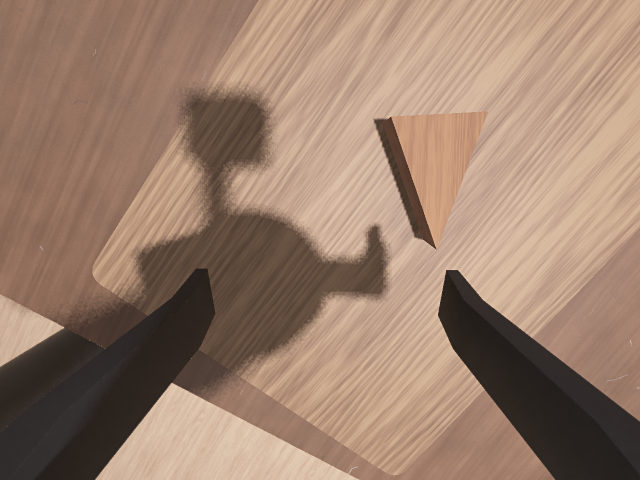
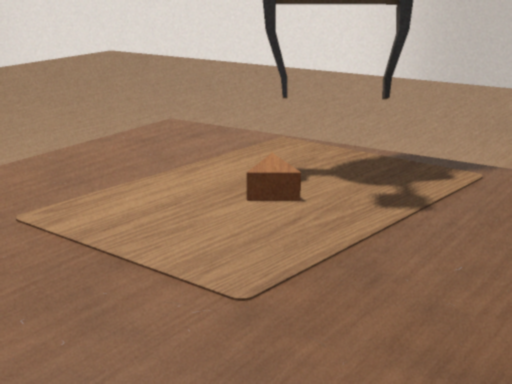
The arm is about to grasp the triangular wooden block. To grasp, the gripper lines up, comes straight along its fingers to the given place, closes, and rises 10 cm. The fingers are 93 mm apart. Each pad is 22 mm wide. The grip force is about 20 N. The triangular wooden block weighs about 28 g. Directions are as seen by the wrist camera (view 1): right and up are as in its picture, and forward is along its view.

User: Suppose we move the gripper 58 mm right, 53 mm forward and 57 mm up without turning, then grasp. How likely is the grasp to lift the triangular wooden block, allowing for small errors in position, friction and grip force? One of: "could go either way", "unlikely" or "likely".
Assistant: likely
